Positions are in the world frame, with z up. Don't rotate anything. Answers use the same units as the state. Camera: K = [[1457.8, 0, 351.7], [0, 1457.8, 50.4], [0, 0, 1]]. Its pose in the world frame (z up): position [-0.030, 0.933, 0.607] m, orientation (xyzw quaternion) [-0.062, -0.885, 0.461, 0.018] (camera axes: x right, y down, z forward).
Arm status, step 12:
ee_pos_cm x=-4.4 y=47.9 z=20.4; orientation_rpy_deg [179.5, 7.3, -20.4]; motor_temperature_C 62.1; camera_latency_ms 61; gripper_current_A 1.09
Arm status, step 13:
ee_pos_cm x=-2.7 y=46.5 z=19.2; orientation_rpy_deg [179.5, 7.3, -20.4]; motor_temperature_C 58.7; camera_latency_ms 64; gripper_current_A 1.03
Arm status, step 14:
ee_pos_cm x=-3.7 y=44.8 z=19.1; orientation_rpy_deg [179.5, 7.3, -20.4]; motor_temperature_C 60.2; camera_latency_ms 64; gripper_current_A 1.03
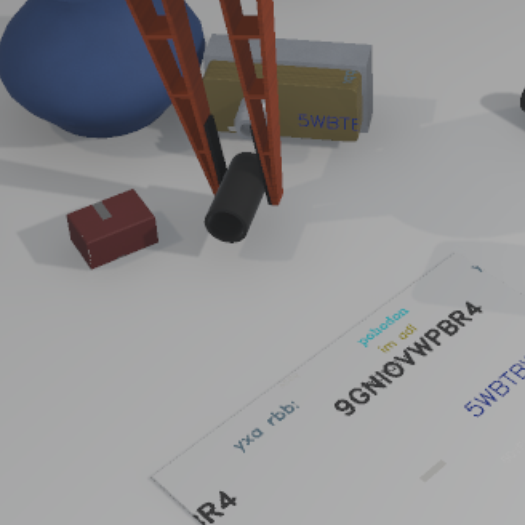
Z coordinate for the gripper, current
19.1 cm

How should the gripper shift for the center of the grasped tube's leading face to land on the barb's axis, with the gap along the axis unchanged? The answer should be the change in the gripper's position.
x=0.6 y=-0.2 z=0.1

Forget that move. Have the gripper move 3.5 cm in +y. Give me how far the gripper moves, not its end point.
x=0.0 y=3.5 z=0.0
